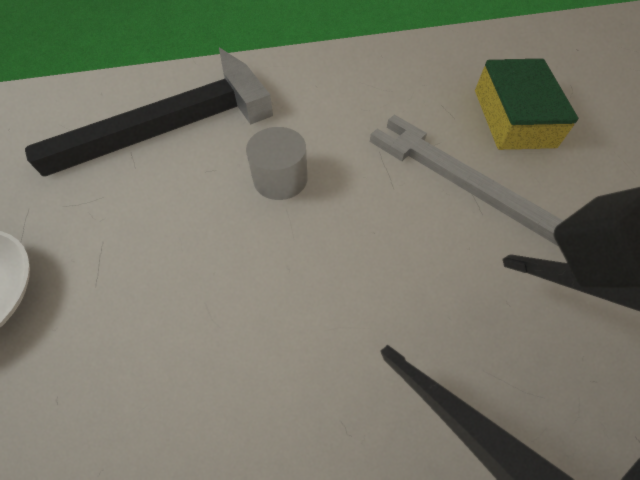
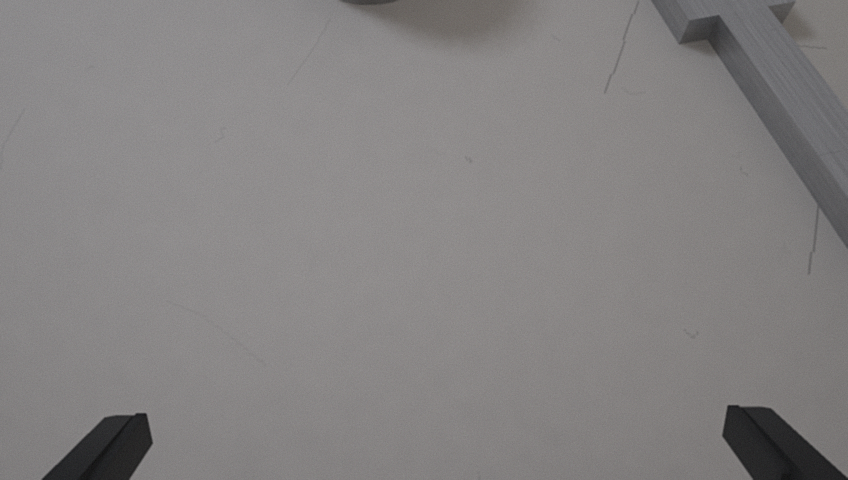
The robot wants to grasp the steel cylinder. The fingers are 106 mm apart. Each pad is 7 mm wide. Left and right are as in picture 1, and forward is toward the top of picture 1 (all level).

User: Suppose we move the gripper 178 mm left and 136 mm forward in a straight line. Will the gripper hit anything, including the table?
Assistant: Yes
